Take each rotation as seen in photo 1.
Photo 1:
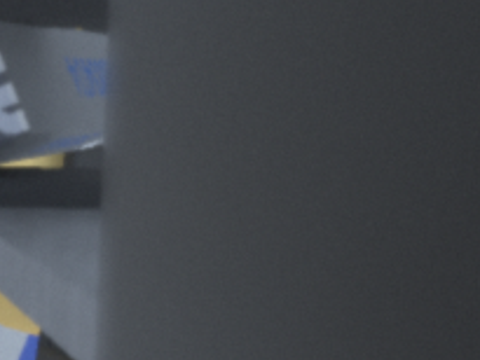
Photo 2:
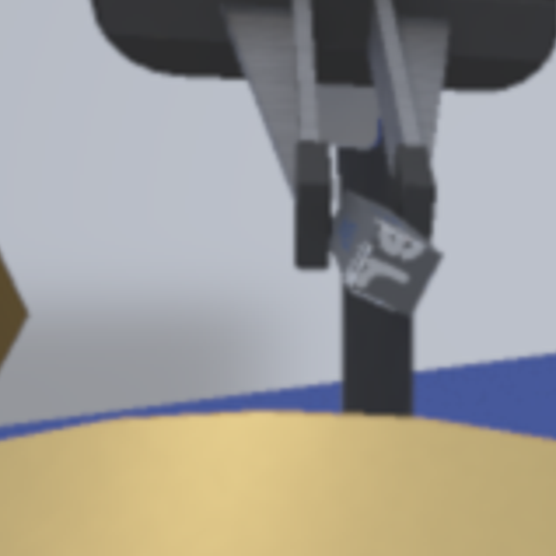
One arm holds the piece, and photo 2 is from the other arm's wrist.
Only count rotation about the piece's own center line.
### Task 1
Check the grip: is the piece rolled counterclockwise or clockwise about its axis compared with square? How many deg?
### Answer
Counterclockwise, 24 degrees
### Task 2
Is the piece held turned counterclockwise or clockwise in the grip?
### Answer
Counterclockwise
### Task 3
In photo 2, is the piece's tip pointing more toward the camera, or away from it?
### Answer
Toward
